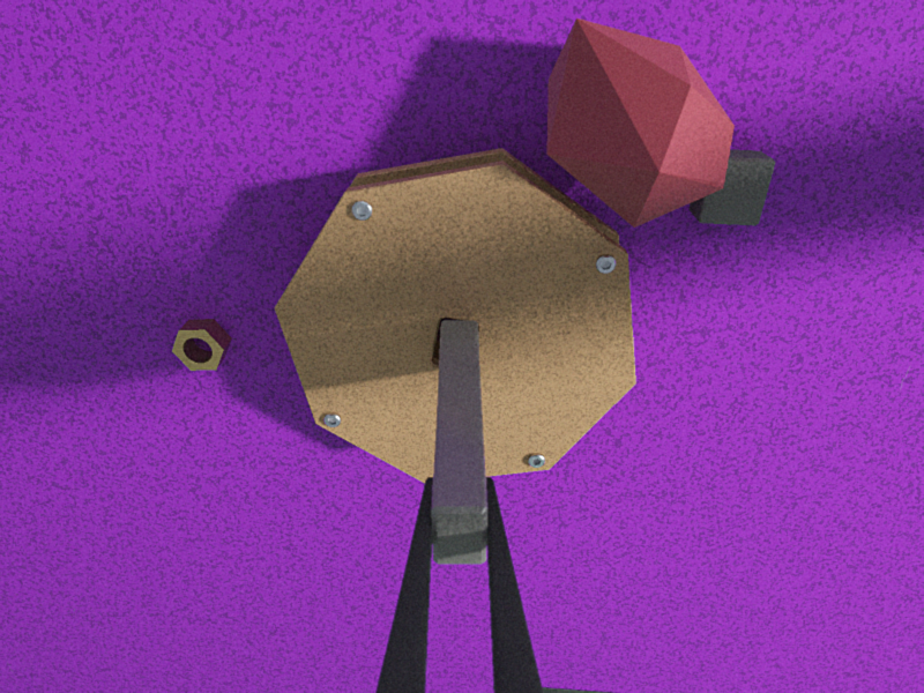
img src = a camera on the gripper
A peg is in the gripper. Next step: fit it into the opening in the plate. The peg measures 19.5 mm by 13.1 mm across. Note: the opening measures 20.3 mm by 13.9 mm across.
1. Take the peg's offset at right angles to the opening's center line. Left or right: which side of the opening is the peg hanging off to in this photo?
right
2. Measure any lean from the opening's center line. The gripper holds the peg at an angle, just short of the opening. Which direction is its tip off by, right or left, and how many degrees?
Left, 2.8 degrees
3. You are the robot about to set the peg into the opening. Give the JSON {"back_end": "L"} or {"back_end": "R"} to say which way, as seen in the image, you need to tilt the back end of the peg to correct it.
{"back_end": "L"}
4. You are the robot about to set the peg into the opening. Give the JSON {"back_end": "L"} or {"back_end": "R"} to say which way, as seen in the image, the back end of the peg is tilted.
{"back_end": "R"}
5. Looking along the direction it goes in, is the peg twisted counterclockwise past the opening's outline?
Yes.
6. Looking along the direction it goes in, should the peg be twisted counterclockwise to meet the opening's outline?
No.
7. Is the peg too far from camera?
No
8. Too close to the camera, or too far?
Too close.
